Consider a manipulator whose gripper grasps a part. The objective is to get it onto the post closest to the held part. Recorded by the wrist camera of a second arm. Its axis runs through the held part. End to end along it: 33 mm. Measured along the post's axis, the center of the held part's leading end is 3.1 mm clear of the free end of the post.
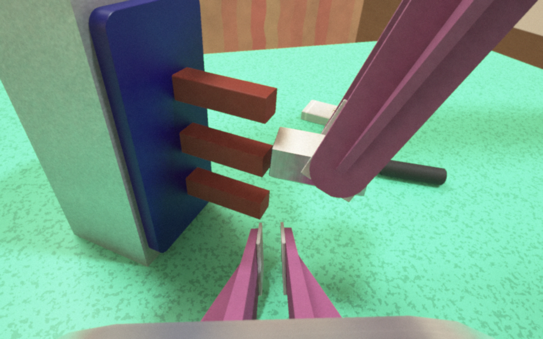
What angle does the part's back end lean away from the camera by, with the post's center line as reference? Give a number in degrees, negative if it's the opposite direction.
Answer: 6

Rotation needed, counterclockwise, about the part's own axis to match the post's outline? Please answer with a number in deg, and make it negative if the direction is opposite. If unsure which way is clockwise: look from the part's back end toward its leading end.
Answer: 11

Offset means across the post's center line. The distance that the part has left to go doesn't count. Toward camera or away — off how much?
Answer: 2.9 mm toward the camera.

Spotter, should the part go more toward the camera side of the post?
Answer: No
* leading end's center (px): x=276, y=153
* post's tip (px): x=267, y=161
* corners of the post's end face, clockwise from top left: x=273, y=144, x=271, y=164, x=261, y=178, x=262, y=157
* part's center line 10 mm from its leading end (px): x=303, y=158
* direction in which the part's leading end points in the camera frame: [-0.96, -0.21, 0.17]
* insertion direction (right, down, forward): [-0.92, -0.28, 0.27]
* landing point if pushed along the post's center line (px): x=268, y=150
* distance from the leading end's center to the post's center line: 4.8 mm
